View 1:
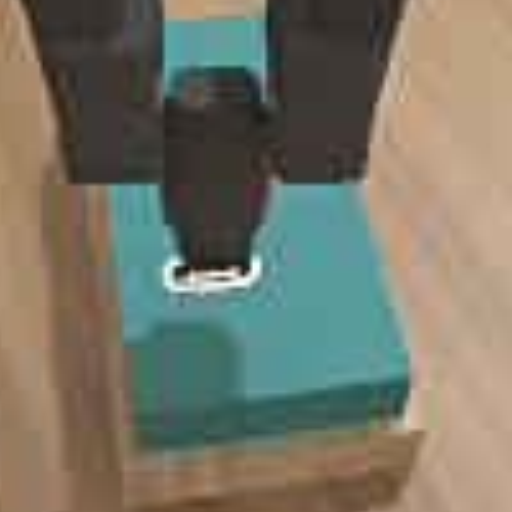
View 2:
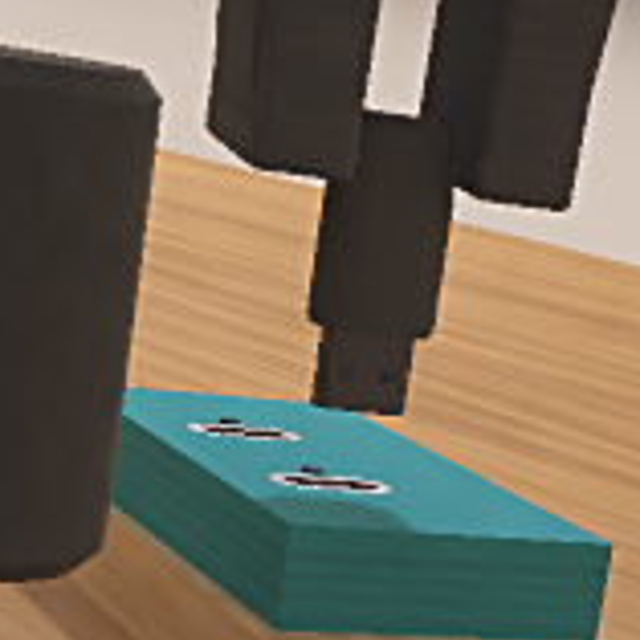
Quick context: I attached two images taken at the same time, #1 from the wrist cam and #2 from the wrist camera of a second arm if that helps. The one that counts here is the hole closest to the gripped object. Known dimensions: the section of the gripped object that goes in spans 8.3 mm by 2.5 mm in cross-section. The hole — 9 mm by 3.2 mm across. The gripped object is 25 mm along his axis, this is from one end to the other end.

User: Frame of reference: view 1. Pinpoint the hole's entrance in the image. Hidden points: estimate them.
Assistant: [211, 271]
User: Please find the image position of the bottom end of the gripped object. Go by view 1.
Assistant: [215, 254]
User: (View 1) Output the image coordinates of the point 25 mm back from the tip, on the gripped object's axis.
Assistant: [214, 86]
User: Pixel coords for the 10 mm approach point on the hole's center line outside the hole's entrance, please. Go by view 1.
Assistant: [211, 214]
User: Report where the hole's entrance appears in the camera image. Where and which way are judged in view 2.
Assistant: [331, 483]
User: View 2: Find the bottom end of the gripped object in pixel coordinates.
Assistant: [356, 410]
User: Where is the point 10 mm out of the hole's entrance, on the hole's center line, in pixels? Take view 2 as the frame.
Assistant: [348, 371]
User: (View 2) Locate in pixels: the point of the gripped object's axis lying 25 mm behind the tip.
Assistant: [401, 115]
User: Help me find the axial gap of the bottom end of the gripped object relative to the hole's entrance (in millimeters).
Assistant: 7.2 mm
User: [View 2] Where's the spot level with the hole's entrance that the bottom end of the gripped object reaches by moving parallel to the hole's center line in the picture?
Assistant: [344, 492]
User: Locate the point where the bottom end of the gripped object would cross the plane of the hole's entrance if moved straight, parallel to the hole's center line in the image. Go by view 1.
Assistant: [215, 293]
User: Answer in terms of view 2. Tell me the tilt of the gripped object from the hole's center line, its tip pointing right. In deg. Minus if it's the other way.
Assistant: 0
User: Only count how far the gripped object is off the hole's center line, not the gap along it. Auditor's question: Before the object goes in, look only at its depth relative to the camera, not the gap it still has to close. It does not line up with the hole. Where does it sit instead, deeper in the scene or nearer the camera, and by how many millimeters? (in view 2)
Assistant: Nearer the camera, 2.9 mm
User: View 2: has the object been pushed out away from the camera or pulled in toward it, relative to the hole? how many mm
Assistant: pulled in toward the camera, 2.9 mm
